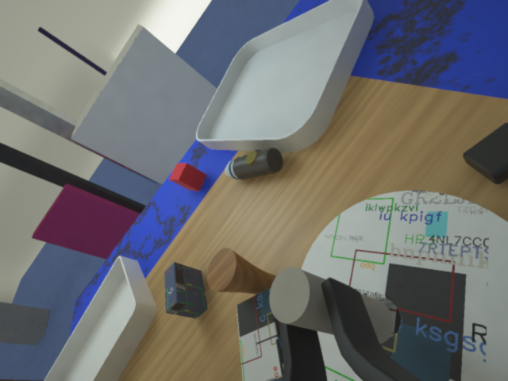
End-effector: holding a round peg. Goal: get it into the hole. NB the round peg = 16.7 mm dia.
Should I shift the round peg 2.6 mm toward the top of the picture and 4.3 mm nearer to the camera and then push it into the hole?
No. That move goes the wrong way. Swing the round peg's tail end 5° nearer to the camera, pivoting on its tip. Shift the round peg 2.6 mm toward the top of the picture and 4.3 mm further from the camera. Then slide it straight in.
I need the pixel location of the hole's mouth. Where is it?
(379, 316)
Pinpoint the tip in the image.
(372, 320)
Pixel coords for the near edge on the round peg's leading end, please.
(393, 328)
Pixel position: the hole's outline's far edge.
(361, 310)
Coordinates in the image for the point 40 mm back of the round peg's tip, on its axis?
(308, 300)
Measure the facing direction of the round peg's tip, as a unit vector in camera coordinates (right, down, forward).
[0.75, 0.41, 0.52]
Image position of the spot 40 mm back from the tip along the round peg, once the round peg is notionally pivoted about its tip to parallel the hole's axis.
(317, 301)
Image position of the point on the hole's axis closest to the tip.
(363, 310)
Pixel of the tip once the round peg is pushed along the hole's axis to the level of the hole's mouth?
(387, 326)
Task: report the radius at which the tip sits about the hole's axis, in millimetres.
5.1 mm
